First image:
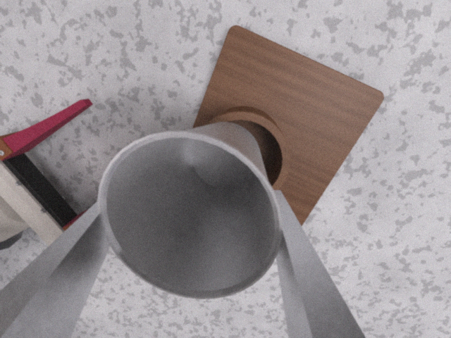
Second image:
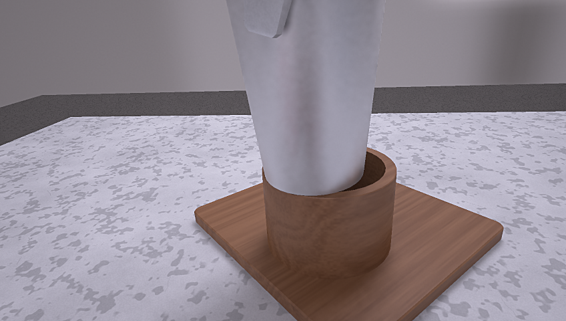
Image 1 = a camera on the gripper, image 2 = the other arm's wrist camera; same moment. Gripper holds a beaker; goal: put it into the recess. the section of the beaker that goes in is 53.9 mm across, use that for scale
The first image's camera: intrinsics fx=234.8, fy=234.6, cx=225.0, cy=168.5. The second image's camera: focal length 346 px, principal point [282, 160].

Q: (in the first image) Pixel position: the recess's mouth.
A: [239, 161]
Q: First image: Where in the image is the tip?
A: [224, 157]
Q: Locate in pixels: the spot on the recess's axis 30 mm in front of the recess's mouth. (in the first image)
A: [237, 175]
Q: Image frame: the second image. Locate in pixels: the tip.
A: [313, 169]
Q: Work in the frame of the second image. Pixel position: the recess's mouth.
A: [327, 165]
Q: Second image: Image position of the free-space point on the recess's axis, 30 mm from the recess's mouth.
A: [327, 114]
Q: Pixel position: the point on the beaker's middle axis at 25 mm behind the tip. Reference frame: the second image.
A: [311, 126]
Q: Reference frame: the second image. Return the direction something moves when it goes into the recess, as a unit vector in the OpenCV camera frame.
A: [0.05, 0.92, 0.40]
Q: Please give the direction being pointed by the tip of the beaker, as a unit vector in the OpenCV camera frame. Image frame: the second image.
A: [0.08, 0.90, 0.44]
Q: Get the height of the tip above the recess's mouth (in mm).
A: 1.6
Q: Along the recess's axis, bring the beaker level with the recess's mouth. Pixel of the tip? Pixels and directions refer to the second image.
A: [313, 172]
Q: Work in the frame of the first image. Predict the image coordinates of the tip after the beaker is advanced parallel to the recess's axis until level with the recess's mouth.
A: [225, 156]
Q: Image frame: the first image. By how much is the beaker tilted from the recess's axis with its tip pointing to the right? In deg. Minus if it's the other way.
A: 3
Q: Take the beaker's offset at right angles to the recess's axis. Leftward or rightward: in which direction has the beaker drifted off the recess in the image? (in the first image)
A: Leftward
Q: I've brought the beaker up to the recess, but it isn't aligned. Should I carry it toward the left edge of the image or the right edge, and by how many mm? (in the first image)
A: The right edge, 11.9 mm
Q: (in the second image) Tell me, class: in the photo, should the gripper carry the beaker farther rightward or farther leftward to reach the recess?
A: It should carry it farther rightward.
